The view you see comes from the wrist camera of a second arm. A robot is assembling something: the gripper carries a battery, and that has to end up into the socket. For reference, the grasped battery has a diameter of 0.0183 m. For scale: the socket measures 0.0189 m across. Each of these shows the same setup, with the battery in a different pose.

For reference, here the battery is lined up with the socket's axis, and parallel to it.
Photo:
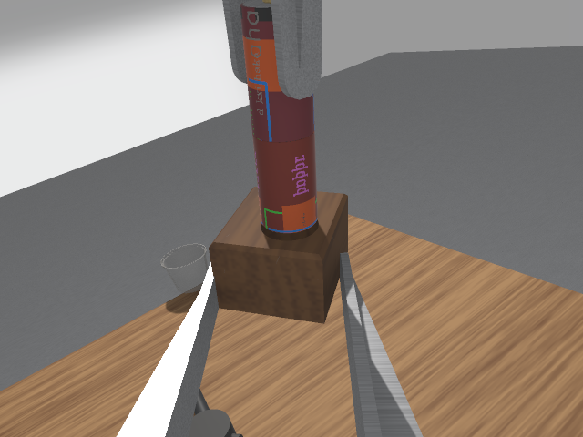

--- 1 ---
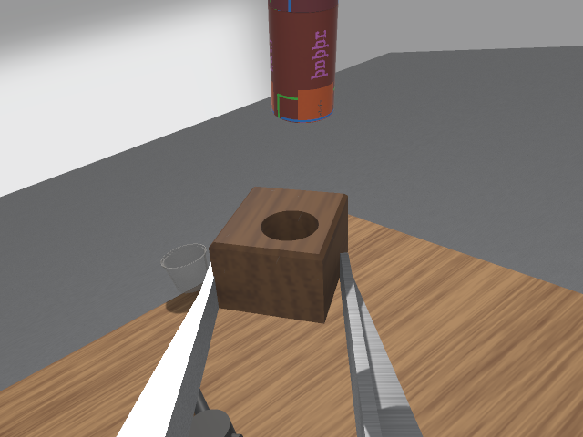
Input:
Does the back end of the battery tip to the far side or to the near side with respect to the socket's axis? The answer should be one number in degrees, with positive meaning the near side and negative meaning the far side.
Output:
6.9
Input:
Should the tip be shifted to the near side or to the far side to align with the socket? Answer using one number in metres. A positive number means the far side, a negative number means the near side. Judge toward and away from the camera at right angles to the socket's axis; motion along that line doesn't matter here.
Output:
-0.0048
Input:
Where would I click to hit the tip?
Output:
x=302, y=109
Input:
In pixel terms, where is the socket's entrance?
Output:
x=289, y=224
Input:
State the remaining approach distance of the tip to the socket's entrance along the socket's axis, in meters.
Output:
0.0365 m

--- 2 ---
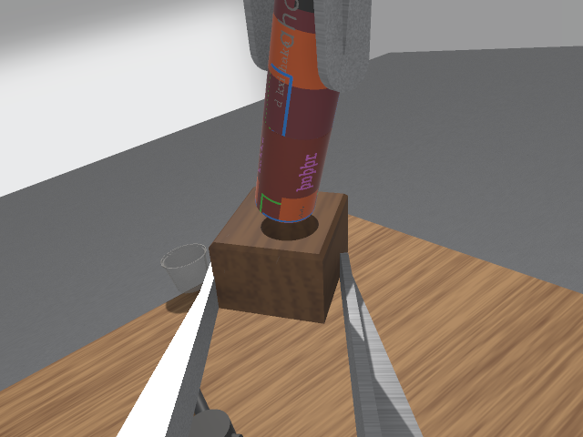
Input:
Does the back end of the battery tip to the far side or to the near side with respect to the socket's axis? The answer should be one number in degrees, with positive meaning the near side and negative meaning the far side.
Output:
15.4
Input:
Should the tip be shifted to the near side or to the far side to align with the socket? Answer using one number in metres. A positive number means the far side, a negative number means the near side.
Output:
0.0063
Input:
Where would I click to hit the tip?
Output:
x=285, y=202
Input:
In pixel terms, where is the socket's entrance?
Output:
x=289, y=224
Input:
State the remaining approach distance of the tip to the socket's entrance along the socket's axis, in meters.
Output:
0.0119 m

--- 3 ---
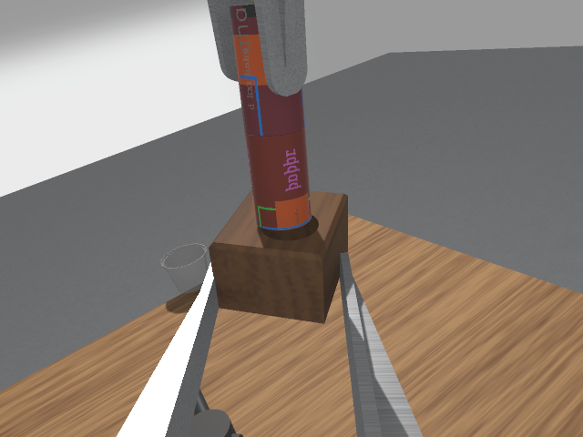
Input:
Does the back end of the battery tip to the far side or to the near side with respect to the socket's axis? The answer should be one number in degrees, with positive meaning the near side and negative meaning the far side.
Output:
-6.7
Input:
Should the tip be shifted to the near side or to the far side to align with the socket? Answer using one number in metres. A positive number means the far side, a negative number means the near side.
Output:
-0.0011
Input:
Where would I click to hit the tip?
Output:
x=283, y=219
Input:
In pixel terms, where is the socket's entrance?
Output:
x=289, y=224
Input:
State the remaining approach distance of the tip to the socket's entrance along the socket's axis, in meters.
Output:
0.0016 m

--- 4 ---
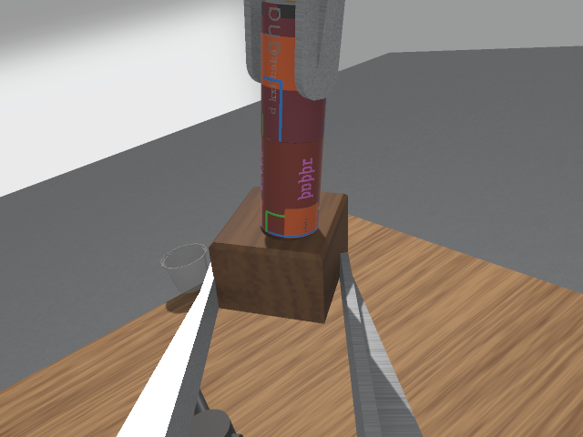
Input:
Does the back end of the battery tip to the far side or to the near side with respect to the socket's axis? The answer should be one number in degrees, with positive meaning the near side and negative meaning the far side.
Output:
-2.6
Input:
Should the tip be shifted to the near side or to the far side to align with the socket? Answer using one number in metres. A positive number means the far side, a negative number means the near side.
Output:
0.0037
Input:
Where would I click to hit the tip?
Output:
x=289, y=224
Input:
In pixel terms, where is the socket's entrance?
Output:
x=289, y=224
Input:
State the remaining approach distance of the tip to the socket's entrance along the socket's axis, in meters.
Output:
0.0023 m

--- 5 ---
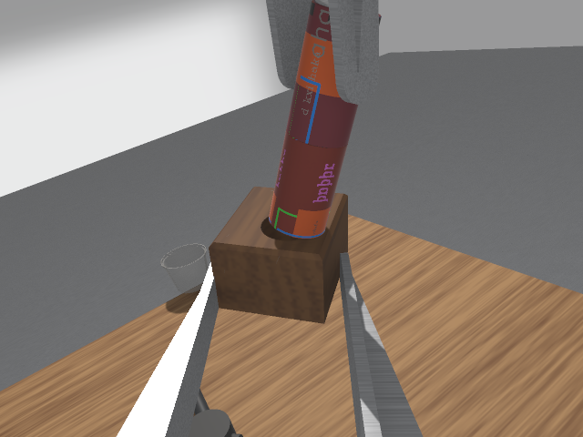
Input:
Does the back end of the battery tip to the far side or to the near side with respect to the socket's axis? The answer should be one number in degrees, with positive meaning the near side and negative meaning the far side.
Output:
-0.3
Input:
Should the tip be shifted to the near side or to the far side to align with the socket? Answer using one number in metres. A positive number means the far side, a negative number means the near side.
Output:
0.0030
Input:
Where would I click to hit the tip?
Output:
x=297, y=223
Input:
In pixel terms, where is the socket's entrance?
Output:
x=289, y=224
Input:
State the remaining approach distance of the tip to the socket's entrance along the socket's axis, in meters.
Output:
0.0022 m

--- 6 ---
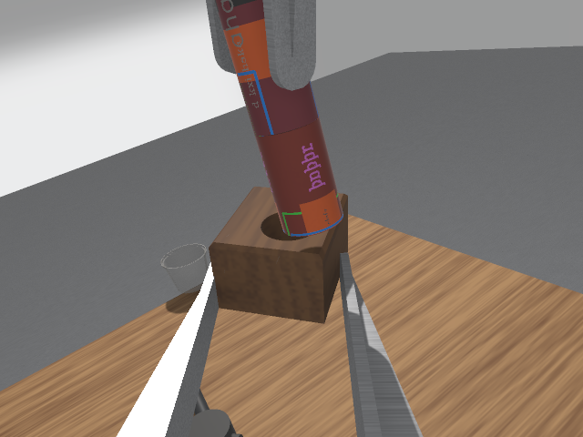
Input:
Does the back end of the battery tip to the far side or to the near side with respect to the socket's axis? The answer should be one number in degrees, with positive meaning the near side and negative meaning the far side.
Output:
-8.0
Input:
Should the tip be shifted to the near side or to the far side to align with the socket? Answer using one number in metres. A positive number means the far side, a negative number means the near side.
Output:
0.0129
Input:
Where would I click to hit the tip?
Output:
x=313, y=223
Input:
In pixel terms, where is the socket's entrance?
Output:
x=289, y=224
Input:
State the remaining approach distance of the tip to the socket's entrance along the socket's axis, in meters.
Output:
0.0080 m
